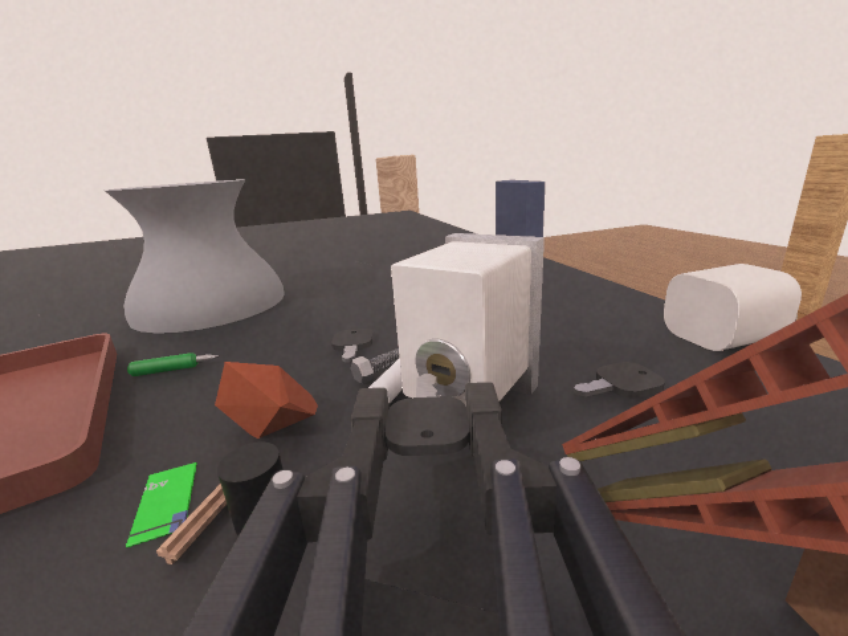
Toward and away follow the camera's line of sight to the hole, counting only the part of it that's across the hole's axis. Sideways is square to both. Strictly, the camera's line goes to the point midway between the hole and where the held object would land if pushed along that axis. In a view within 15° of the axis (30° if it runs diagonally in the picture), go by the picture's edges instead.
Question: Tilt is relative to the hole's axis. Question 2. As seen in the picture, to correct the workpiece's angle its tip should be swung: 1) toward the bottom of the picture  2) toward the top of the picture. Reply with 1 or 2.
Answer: 1

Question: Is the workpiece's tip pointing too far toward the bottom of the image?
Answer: No

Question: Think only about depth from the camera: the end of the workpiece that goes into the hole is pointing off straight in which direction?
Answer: Away from the camera

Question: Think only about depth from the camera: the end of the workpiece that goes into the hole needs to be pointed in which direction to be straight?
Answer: Toward the camera

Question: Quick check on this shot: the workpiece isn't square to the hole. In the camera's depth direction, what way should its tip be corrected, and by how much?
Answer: Toward the camera, 25.6°

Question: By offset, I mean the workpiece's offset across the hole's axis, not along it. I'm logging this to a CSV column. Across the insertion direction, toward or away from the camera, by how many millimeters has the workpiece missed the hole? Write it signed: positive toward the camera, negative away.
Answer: -2.9

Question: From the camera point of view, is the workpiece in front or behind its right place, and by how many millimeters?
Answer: Behind, 2.9 mm
